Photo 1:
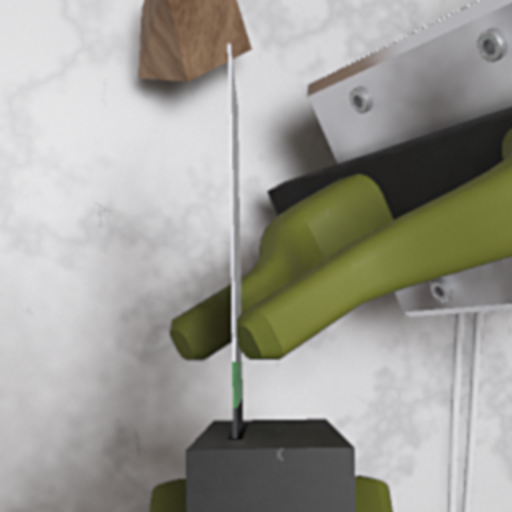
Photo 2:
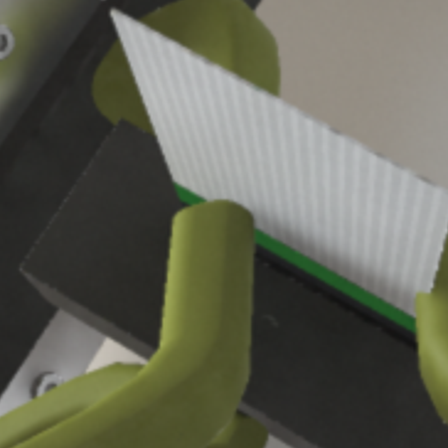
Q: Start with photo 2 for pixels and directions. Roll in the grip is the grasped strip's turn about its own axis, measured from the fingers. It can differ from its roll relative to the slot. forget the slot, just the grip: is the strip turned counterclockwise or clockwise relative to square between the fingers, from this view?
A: clockwise

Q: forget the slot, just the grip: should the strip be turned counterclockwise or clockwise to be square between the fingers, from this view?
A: counterclockwise
